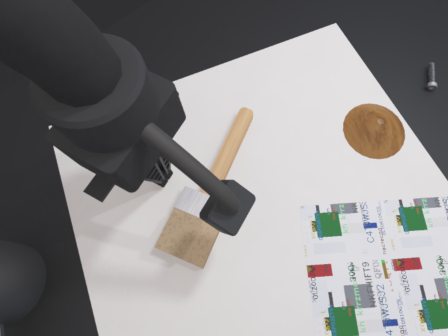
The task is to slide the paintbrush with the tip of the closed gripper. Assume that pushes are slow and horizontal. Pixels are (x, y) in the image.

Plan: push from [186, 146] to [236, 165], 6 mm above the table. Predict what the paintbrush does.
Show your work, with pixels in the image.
In the image, it goes mostly right.
The center of mass is at [208, 195].
The push's line passes above the center of mass.
Pushing right, above the center of mass, turns it clockwise.
Answer: It slides, and turns clockwise by about 20° (seen from above).
